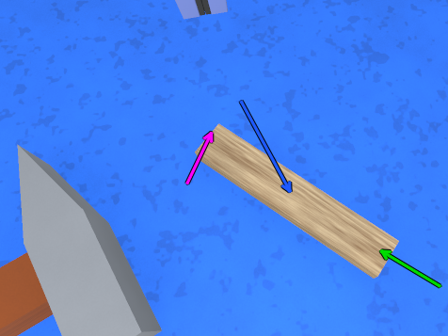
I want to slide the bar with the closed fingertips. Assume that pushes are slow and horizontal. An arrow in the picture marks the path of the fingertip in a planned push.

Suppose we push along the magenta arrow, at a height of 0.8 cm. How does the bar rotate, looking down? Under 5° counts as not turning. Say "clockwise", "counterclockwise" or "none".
clockwise
